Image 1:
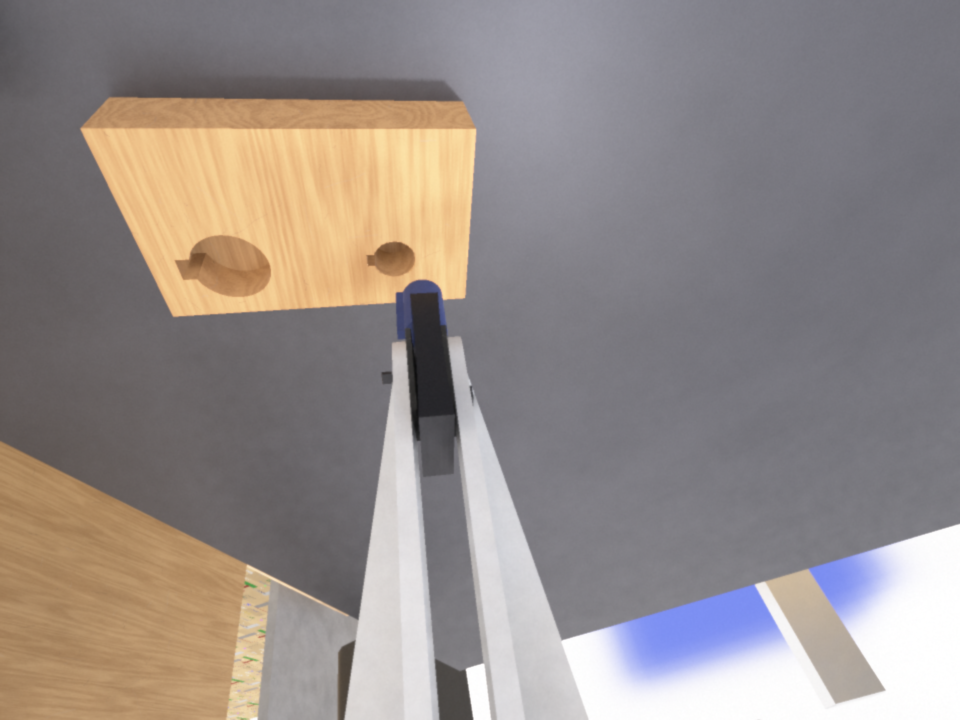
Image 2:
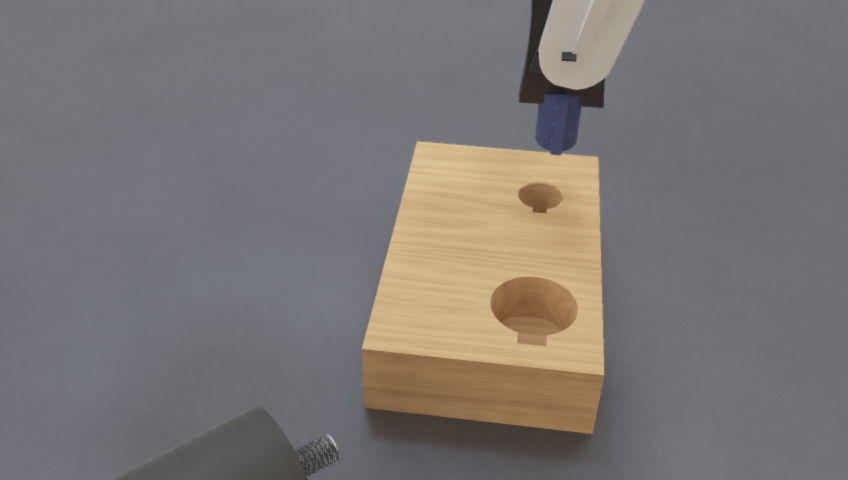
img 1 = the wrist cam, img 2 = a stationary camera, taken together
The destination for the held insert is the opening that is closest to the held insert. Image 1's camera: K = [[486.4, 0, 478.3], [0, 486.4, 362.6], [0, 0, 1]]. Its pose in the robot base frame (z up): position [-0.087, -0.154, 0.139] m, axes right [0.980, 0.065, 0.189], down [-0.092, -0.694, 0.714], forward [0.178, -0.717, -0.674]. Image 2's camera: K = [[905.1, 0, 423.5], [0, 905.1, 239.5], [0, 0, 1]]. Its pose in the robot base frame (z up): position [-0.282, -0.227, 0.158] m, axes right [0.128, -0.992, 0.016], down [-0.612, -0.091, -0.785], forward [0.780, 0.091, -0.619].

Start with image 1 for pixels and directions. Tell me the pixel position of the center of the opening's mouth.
(394, 260)

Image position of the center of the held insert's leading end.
(422, 294)

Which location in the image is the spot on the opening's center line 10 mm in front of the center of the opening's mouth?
(397, 280)

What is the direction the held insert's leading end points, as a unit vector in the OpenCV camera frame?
[-0.14, -0.72, 0.68]

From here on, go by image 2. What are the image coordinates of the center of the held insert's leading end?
(555, 140)

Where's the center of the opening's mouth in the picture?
(540, 195)

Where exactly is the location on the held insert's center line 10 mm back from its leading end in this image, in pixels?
(559, 107)

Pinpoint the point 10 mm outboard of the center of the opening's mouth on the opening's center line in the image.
(544, 163)

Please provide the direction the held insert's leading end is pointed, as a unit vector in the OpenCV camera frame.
[-0.01, 0.76, 0.66]

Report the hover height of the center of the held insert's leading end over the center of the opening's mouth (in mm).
13.5

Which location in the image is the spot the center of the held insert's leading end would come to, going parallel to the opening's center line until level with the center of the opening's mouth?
(550, 182)

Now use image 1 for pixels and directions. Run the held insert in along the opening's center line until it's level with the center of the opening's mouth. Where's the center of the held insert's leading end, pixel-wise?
(417, 266)

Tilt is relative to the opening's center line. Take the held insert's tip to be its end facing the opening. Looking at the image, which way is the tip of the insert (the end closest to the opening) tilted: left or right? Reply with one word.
right

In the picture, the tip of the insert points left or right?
right

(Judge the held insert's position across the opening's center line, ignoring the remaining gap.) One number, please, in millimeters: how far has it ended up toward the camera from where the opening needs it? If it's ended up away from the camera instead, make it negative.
-3.0 mm

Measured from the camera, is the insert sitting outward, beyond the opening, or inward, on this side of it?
Outward

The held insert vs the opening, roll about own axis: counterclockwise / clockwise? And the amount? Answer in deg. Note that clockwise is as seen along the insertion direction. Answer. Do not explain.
2 degrees counterclockwise

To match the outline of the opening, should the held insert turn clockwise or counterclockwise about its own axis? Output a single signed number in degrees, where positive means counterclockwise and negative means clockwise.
-2

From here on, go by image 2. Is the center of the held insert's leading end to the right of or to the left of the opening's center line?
right
